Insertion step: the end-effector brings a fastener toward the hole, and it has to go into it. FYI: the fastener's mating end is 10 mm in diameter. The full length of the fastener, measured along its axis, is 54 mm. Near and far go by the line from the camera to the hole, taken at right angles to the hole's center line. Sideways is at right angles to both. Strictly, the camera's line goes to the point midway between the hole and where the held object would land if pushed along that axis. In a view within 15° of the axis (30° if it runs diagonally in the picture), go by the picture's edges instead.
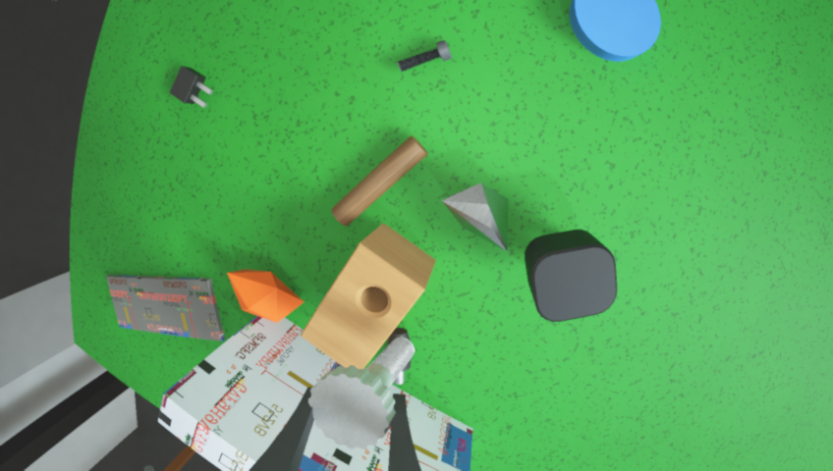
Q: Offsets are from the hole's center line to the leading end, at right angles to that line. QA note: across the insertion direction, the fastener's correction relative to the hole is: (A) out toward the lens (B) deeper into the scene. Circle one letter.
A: A
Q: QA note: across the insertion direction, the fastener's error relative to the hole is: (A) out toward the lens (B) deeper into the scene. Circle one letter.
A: B
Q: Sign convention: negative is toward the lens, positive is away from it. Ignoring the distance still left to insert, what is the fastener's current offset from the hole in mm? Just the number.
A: 8.6
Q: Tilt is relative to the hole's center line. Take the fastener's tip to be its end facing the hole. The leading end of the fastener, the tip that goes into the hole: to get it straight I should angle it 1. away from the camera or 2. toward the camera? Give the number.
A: 2
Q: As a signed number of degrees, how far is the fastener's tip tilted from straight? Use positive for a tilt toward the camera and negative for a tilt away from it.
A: -5°
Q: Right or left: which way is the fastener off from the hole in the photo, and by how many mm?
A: Right, 18.9 mm
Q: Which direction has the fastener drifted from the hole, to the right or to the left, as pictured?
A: It has drifted to the right.
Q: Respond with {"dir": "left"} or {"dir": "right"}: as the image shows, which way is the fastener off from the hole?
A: {"dir": "right"}
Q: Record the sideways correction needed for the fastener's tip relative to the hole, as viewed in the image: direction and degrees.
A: Left, 9°
